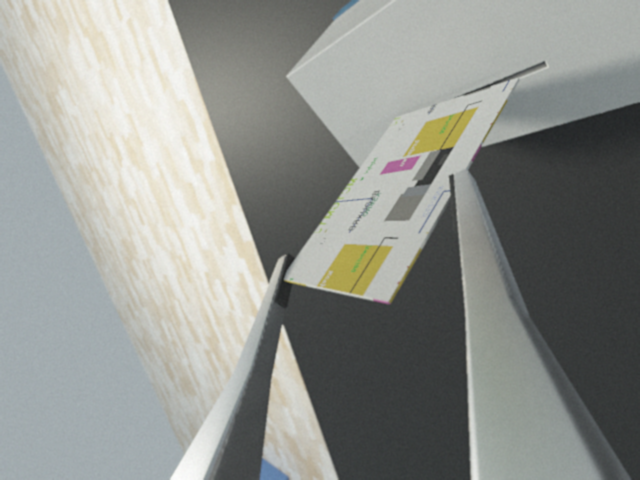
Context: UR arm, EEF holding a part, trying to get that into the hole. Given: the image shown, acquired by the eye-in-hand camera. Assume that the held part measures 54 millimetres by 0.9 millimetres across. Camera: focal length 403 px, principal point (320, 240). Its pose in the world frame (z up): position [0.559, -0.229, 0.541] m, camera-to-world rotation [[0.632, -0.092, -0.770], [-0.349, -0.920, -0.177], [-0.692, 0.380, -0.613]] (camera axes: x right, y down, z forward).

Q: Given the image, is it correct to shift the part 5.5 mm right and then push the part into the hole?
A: No. Tilt the part's rear end 5° right and 7° toward the camera, pivoting on its tip. Then make that move, and guide it straight in.

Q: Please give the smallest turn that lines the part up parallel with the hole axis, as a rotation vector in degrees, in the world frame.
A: [-1, 7, 4]

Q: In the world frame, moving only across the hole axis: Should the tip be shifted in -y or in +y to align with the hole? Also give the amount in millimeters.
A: 3.8 mm -y

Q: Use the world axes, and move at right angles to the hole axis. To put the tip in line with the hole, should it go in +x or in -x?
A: +x

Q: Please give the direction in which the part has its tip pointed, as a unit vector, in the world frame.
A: [0.15, 0.46, -0.88]

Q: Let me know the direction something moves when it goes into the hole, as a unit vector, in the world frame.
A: [0.00, 0.46, -0.89]
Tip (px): (448, 100)
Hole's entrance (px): (468, 95)
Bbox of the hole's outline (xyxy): [408, 62, 546, 121]
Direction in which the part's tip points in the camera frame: [0.54, -0.77, 0.34]
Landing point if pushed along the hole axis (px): (454, 90)
